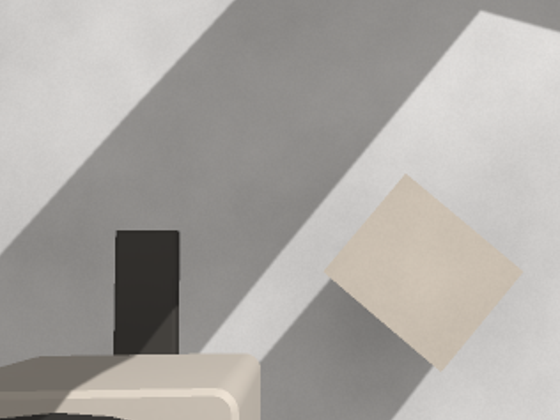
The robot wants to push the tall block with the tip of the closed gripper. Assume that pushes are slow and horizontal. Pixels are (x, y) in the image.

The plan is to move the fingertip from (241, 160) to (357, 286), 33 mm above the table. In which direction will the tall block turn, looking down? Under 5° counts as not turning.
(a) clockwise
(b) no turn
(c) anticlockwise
c
